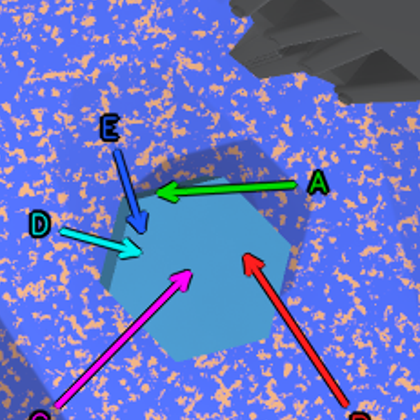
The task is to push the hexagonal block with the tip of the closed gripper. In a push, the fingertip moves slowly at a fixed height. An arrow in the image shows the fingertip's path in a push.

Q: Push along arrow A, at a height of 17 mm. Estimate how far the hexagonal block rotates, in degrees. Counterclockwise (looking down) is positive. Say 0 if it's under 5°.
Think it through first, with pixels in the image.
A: The push goes from (293, 184) to (160, 192).
In the image, it goes mostly left.
The center of mass is at (191, 264). Projected to the push's height, it's at (195, 266).
The push's line passes above the center of mass.
Pushing left, above the center of mass, turns it counterclockwise.
Answer: 37
